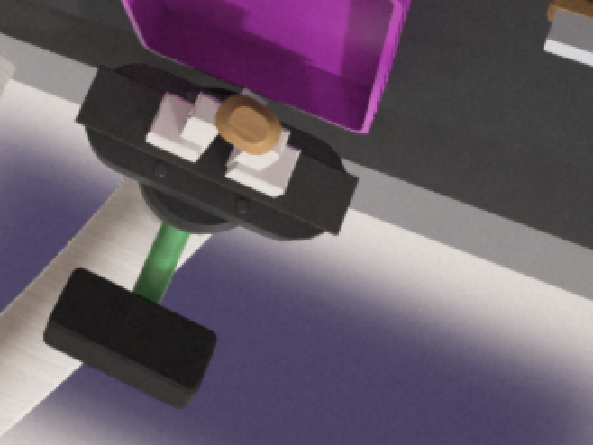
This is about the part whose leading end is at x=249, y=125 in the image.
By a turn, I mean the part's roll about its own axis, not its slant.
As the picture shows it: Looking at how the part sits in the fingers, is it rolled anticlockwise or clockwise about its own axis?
clockwise
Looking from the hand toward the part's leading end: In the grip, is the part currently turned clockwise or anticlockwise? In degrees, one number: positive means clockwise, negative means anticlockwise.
-9
